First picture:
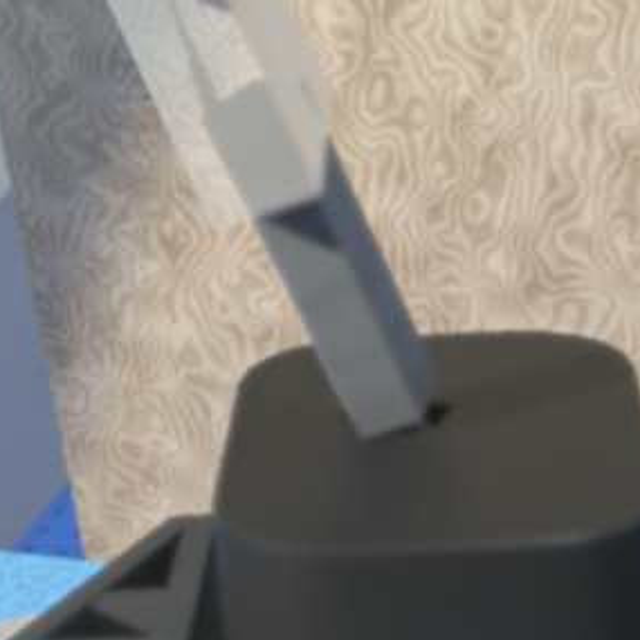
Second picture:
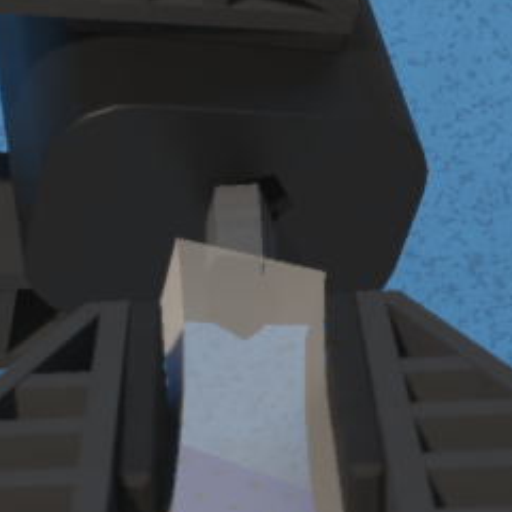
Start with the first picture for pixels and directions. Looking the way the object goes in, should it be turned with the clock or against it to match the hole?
Against it
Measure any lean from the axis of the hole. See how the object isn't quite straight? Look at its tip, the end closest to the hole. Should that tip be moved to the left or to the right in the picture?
Left
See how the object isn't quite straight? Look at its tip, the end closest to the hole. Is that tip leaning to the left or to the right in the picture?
Right
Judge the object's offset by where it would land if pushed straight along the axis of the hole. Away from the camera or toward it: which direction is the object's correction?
Away from the camera.
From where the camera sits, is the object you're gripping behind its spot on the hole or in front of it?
In front
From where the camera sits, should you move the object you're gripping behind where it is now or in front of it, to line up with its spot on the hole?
Behind
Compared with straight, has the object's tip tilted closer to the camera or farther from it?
Farther from the camera.
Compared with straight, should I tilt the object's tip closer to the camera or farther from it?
Closer to the camera.
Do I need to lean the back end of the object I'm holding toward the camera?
No.
